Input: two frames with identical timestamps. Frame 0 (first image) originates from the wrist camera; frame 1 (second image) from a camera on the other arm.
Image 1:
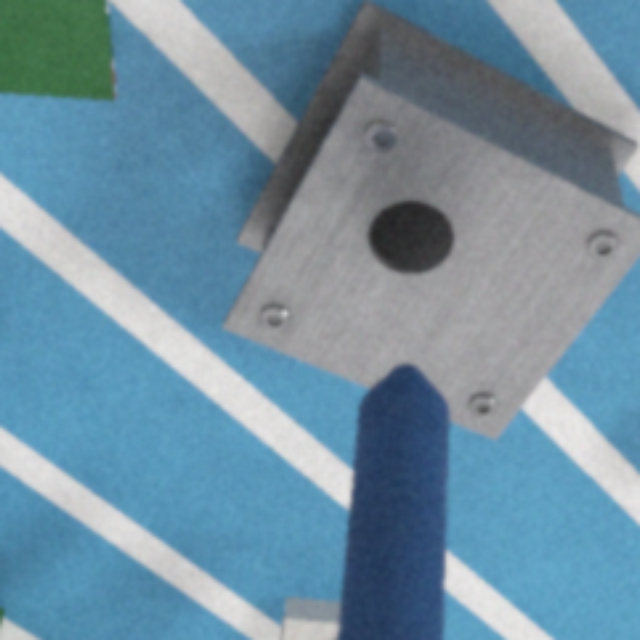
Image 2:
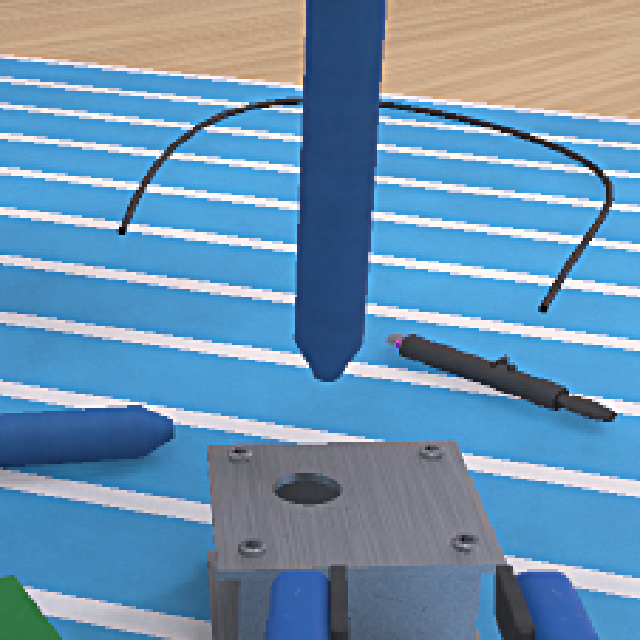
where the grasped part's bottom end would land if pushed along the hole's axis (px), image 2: (321, 502)
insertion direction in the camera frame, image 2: [-0.04, 0.89, 0.46]
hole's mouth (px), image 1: (411, 238)
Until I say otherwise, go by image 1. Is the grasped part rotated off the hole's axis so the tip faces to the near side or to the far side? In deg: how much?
near side, 4 degrees
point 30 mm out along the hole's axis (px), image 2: (313, 319)
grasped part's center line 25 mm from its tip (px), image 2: (334, 226)
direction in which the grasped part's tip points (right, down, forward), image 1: [0.01, -0.74, 0.68]
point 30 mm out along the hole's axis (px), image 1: (412, 381)
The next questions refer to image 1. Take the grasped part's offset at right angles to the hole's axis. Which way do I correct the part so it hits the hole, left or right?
right
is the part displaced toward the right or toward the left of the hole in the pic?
toward the left
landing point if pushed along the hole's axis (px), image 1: (406, 271)
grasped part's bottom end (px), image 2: (327, 376)
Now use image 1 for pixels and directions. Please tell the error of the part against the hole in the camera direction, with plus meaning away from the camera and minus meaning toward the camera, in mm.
+5 mm
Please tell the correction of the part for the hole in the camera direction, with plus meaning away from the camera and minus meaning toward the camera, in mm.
-5 mm
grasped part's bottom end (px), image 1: (406, 375)
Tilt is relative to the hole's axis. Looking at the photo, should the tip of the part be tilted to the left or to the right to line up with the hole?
To the left.
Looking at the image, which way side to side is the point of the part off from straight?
Right
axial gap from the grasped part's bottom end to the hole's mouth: 22 mm
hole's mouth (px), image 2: (307, 488)
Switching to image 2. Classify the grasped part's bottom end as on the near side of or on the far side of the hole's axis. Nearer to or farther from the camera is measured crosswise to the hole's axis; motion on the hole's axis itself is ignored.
near side
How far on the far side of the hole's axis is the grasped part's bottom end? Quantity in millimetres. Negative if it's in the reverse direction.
-5
